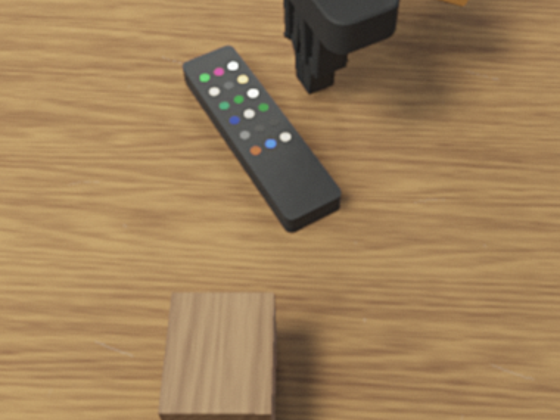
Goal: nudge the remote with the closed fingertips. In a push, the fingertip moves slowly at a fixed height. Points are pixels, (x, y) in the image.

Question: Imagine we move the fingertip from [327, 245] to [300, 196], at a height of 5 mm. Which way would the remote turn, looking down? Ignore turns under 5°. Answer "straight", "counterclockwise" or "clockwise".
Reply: straight
